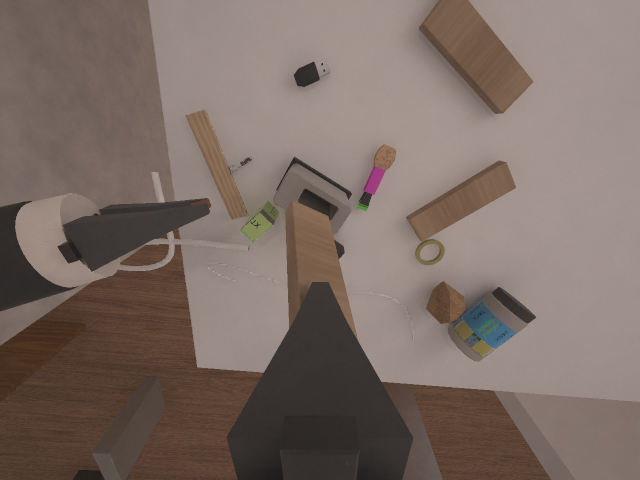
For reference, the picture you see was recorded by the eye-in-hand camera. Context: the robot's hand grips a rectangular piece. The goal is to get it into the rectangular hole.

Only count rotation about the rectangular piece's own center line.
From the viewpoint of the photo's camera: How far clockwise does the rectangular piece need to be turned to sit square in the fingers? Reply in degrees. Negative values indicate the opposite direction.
-30

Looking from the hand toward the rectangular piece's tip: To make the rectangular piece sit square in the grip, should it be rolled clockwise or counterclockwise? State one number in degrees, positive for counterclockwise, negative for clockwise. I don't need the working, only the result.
30
